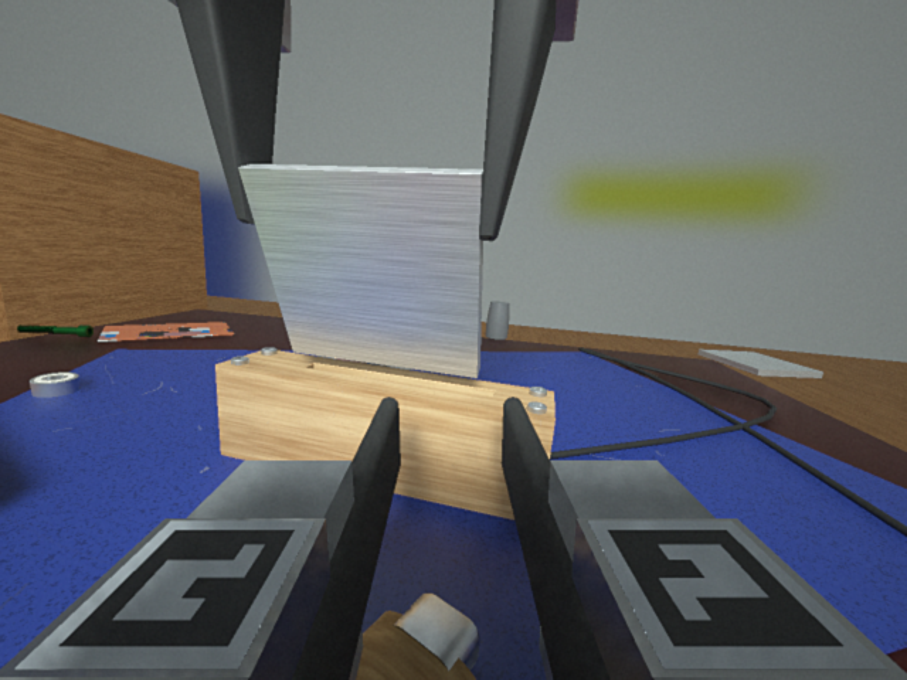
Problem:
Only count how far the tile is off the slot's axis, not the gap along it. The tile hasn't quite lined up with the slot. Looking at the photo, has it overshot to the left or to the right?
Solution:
It has overshot to the left.
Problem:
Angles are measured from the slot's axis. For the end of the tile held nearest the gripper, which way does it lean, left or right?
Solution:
left
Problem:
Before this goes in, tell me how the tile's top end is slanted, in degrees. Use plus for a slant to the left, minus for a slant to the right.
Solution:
+8°
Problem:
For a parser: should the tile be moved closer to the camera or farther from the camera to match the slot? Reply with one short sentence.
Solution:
It should be moved closer to the camera.
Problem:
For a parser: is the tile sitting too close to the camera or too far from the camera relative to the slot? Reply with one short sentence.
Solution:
It is too far from the camera.
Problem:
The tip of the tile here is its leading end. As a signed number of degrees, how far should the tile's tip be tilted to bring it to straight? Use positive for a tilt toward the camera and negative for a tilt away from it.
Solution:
+20°
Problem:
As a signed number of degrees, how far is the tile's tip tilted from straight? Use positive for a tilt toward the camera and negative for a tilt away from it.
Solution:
-20°
